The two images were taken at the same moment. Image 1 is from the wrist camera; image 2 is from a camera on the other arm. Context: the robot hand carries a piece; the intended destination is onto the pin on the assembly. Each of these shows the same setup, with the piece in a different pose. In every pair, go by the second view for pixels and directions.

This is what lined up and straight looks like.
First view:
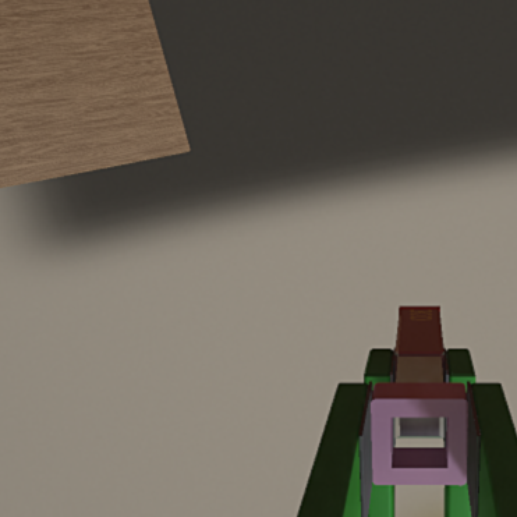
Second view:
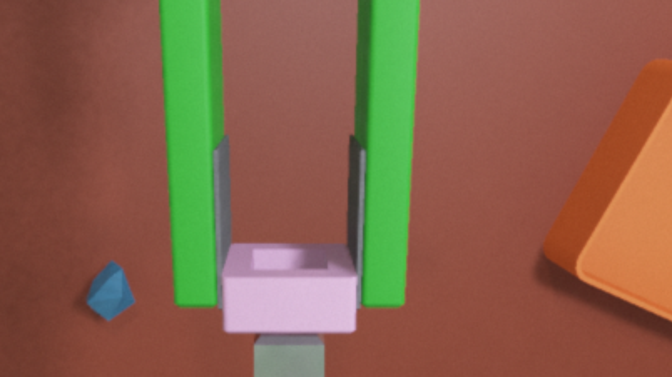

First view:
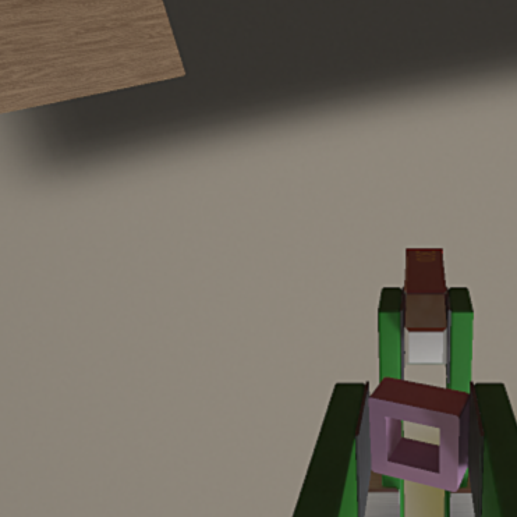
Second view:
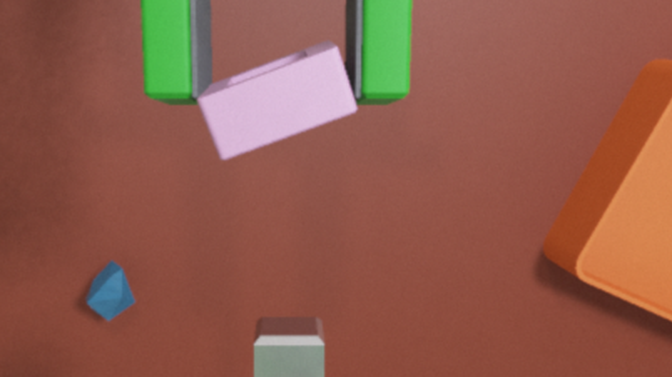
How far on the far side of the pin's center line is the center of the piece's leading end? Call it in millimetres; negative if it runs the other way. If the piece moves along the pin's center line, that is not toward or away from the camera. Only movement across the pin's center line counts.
-1.6
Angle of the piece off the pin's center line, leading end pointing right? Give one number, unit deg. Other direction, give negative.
+20
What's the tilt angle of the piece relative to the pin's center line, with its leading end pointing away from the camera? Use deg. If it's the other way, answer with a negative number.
+3
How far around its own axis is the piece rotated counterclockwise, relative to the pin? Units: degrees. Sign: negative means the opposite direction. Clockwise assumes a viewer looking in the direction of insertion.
0
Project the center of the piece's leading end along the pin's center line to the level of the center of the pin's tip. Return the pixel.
[288, 329]

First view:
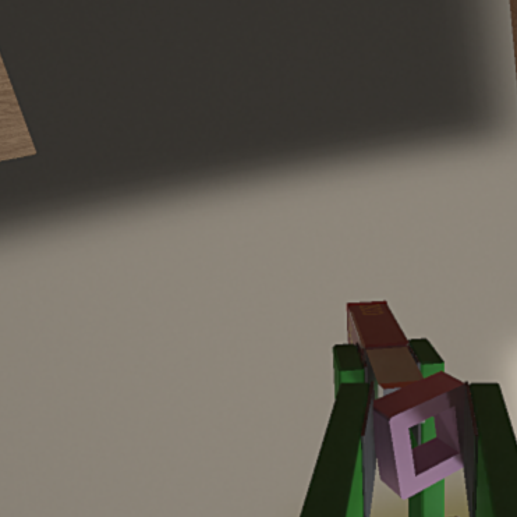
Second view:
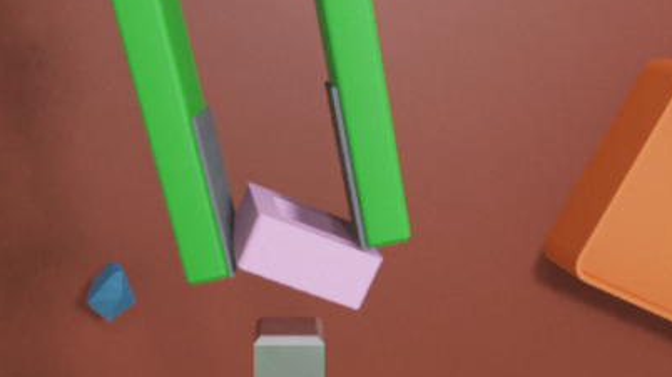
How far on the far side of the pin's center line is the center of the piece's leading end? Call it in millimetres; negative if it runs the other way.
0.0
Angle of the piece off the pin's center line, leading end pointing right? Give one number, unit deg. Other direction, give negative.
-23
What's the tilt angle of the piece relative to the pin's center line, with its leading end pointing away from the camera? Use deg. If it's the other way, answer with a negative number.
0
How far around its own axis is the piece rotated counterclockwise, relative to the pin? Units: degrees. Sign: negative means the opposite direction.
+8
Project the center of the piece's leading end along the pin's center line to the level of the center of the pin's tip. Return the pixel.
[290, 326]
